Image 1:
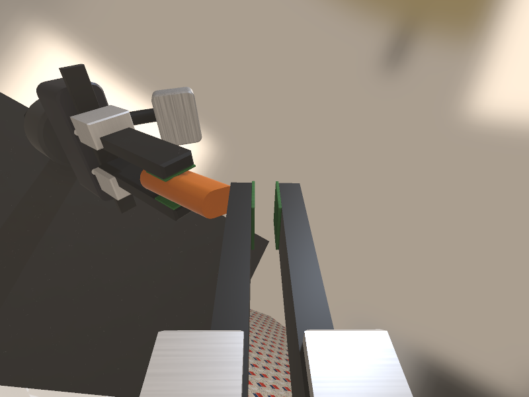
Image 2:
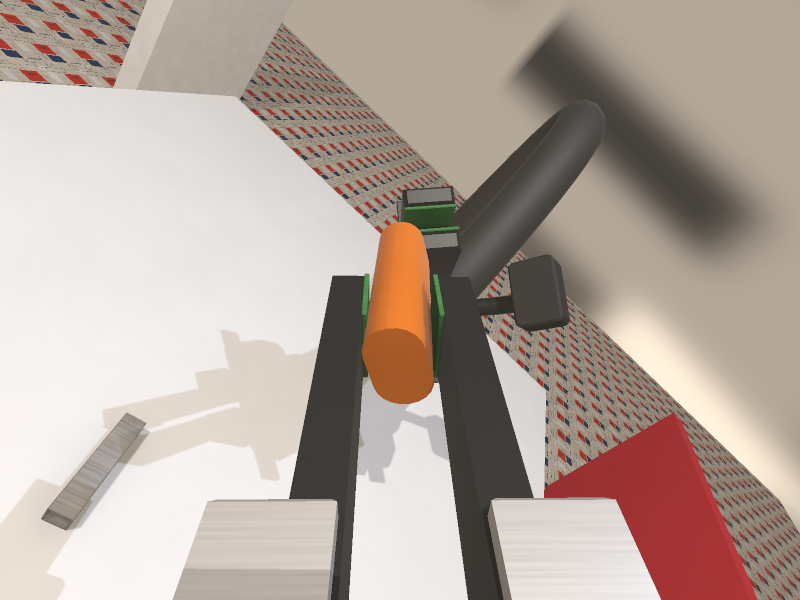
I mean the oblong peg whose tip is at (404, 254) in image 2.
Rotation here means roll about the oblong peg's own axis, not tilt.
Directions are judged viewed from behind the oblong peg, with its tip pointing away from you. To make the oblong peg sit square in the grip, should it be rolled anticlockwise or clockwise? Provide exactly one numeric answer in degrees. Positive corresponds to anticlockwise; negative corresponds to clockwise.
-15
